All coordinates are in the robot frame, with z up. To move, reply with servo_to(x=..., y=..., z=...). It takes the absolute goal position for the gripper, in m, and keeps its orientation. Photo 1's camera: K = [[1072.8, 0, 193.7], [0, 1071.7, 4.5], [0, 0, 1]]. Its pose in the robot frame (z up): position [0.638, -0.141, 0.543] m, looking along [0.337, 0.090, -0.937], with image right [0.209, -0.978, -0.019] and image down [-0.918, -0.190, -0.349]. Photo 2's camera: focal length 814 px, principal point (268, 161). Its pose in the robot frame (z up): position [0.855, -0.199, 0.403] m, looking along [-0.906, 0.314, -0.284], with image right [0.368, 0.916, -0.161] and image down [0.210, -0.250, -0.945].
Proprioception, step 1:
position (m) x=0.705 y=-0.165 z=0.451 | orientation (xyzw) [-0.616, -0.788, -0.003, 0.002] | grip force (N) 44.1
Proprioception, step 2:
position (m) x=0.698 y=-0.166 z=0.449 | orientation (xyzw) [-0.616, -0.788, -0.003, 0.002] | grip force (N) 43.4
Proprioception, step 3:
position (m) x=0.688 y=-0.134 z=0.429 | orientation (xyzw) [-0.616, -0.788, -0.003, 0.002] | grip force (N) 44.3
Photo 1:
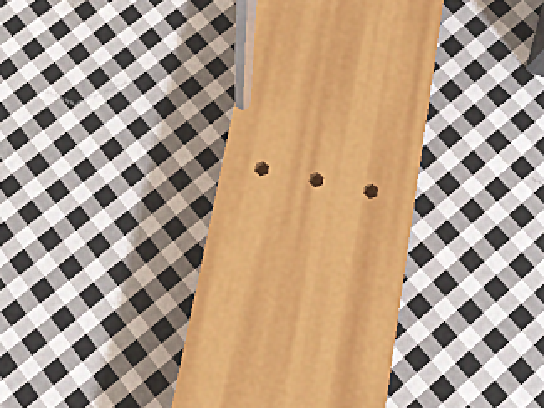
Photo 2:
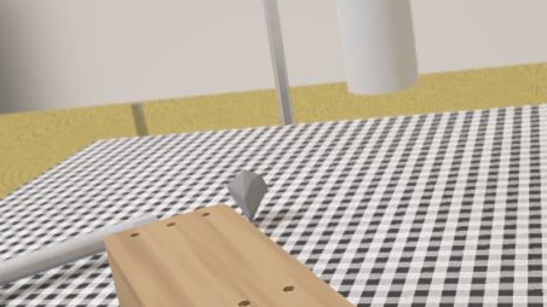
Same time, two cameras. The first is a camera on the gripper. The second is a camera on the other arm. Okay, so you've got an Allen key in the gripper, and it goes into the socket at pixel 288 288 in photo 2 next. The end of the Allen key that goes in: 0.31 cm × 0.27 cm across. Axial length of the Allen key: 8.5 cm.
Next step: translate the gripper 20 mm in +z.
servo_to(x=0.688, y=-0.134, z=0.449)
